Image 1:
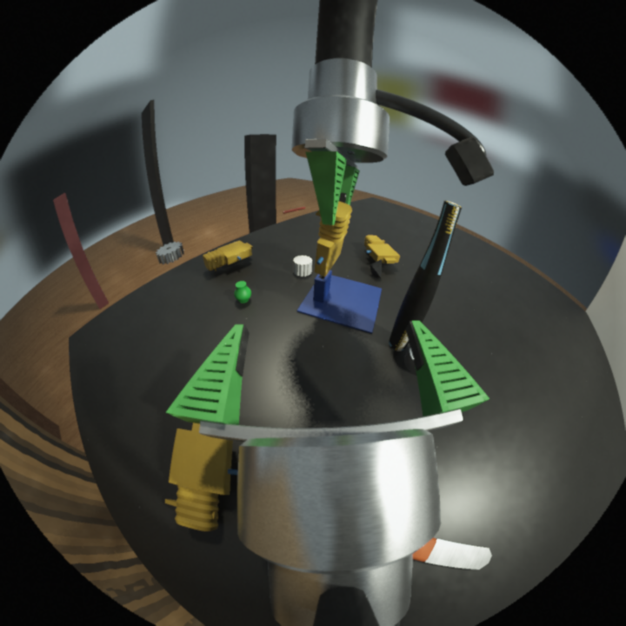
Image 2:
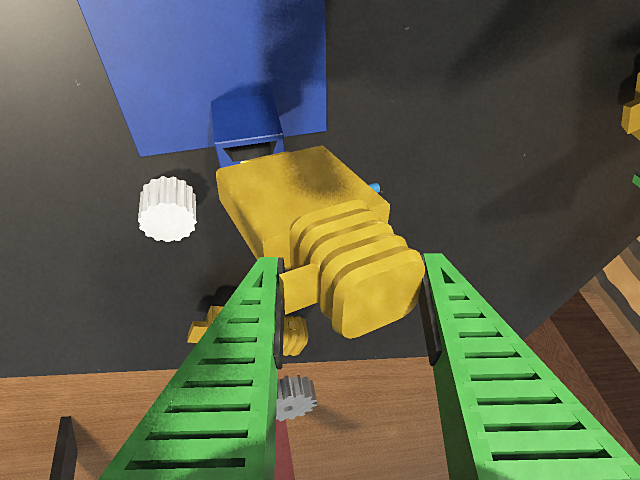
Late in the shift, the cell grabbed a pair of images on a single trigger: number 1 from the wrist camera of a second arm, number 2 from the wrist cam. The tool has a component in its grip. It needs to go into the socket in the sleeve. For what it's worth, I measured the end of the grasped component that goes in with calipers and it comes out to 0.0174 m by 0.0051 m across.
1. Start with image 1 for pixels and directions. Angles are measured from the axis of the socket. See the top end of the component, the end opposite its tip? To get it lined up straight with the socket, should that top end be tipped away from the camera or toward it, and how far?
Away from the camera, 18 degrees.
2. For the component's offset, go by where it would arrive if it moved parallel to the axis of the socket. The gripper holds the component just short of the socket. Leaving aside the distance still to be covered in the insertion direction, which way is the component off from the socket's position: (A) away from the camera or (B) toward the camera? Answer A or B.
B
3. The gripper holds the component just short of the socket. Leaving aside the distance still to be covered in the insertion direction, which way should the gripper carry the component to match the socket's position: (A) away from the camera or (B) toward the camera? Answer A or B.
A
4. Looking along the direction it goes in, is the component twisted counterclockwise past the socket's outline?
No.
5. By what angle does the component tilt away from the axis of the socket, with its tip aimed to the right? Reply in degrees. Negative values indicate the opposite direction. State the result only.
-3
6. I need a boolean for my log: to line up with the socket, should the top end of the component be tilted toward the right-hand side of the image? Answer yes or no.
no
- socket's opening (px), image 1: (323, 274)
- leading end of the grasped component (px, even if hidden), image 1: (326, 267)
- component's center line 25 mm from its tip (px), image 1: (330, 249)
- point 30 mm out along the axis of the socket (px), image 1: (325, 249)
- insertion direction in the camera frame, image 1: [-0.06, 0.73, 0.68]
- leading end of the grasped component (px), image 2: (264, 162)
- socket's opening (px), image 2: (251, 151)
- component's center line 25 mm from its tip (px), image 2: (296, 199)
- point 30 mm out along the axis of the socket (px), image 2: (261, 207)
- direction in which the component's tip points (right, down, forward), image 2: [-0.47, -0.56, 0.68]
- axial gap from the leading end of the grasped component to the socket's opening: 12 mm
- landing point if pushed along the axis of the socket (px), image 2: (260, 141)
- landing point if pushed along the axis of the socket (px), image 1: (325, 277)
